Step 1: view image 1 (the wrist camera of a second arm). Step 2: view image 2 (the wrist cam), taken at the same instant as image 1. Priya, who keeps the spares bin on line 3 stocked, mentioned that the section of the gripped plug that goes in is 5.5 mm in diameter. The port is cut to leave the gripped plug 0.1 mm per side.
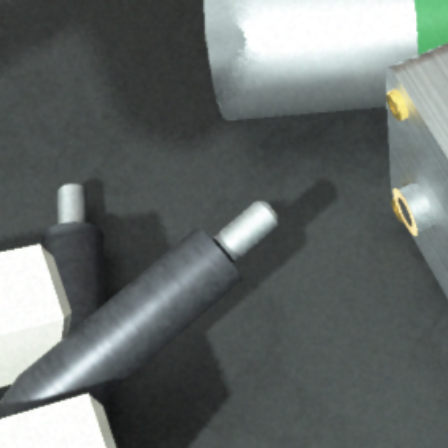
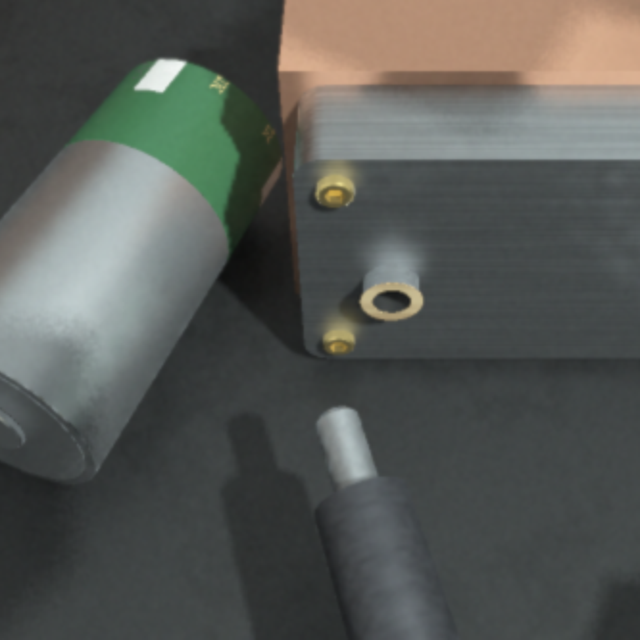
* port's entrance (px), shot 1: (405,212)
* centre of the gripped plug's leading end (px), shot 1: (270,210)
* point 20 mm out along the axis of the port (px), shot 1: (299,259)
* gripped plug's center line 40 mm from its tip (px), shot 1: (74,376)
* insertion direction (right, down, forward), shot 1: [0.90, -0.39, 0.20]
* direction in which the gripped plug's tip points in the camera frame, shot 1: [0.73, -0.63, 0.27]
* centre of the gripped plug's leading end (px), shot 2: (334,414)
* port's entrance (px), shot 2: (391,301)
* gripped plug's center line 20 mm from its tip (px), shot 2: (385,579)
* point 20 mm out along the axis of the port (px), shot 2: (395,429)
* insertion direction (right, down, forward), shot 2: [0.00, -0.69, 0.73]
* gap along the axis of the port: 21.1 mm
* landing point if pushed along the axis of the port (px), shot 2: (337,277)
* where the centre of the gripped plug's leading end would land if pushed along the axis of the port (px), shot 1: (384,160)
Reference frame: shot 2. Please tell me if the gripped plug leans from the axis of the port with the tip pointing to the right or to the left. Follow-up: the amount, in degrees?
left, 17 degrees
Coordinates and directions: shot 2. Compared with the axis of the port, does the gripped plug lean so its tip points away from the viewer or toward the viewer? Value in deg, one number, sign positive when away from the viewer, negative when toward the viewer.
-4
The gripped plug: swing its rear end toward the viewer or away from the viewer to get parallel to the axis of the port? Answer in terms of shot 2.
toward
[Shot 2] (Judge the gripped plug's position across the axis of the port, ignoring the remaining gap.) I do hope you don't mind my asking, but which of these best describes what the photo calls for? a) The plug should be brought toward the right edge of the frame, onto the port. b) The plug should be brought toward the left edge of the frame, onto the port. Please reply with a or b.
a
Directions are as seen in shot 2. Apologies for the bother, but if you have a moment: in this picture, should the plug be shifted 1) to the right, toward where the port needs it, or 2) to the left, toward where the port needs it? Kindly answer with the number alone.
1
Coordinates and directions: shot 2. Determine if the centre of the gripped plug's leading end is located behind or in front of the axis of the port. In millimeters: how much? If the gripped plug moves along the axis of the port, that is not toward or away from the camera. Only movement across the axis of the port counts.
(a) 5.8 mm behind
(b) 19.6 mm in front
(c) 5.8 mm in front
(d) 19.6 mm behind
c
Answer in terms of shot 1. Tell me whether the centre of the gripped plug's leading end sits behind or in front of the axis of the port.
in front
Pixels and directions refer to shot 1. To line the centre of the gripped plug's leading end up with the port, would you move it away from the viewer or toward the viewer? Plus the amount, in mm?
away, 1.5 mm
